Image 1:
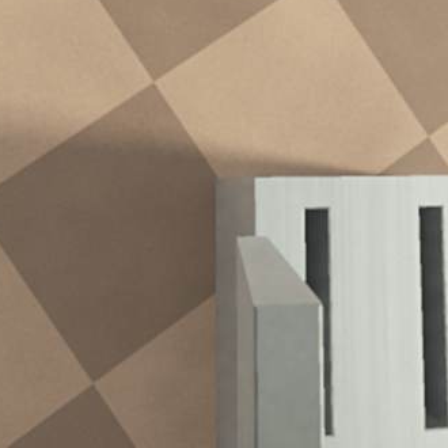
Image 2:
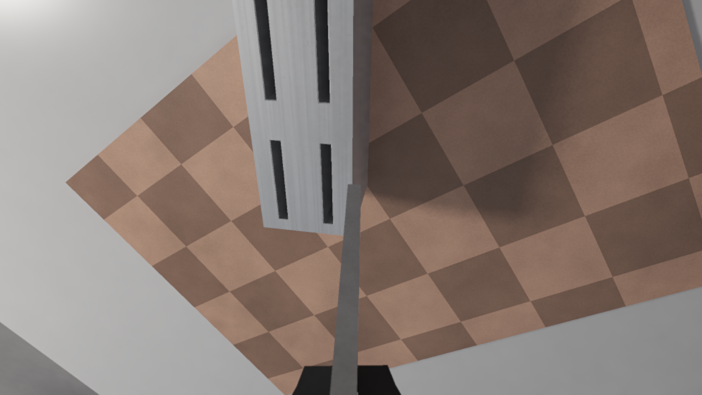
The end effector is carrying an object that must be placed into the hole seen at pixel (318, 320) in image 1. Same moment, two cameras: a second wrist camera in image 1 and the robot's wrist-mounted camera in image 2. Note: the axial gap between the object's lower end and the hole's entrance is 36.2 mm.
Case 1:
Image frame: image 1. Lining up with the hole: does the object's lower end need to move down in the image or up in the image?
Up
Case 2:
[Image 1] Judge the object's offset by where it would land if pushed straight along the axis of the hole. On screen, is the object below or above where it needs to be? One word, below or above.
below
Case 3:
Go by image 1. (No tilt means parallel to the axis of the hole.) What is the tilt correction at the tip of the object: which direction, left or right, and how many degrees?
Left, 8°
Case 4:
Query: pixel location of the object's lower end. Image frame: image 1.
[252, 380]
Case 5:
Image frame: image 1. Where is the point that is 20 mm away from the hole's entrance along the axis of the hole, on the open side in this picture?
[348, 338]
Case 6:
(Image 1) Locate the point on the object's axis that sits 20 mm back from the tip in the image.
[257, 414]
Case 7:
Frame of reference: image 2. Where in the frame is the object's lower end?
[354, 234]
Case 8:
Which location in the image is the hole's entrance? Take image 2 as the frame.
[327, 186]
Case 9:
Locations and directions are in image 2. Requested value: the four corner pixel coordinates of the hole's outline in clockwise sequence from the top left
[320, 143], [331, 144], [333, 224], [323, 223]
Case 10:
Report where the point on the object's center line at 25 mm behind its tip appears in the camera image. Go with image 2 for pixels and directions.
[351, 285]
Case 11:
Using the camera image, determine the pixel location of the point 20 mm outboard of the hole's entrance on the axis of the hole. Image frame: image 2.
[315, 210]
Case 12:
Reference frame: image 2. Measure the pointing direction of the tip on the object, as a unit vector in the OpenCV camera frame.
[0.04, -0.51, 0.86]
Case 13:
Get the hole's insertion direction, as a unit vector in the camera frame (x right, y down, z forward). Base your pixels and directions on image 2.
[0.18, -0.50, 0.85]
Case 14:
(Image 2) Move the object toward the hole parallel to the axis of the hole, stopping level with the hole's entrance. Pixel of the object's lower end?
[368, 185]
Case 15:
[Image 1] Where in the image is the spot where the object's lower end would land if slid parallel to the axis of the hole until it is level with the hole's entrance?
[216, 339]
